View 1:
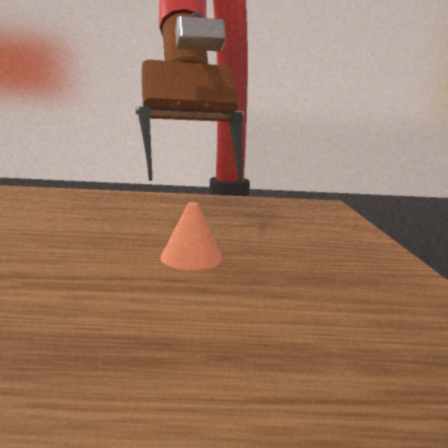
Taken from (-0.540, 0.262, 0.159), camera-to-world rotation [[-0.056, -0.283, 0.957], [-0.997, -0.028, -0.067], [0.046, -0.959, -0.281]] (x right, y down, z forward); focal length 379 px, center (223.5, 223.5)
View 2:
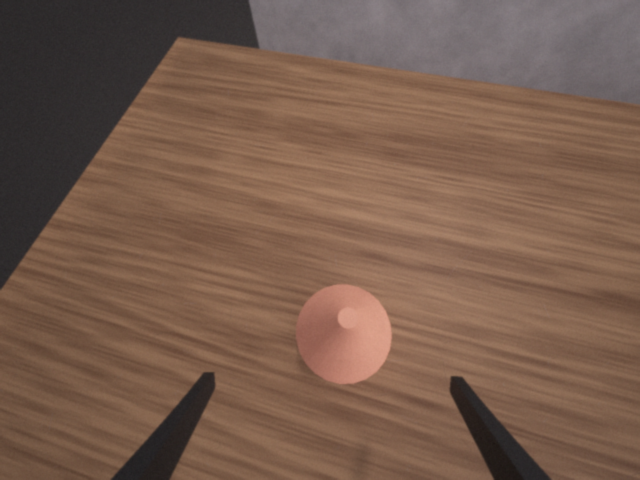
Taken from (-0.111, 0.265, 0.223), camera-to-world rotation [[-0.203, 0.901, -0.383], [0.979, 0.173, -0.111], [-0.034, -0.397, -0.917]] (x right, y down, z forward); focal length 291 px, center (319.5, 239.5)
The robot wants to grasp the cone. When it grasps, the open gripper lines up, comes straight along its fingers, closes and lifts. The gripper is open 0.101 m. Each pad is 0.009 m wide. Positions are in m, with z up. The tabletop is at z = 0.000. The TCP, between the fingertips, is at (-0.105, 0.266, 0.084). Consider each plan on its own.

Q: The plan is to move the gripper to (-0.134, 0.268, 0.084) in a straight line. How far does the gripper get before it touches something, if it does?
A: All the way

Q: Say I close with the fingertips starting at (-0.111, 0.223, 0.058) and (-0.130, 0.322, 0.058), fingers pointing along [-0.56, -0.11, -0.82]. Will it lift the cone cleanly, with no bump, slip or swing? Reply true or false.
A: false
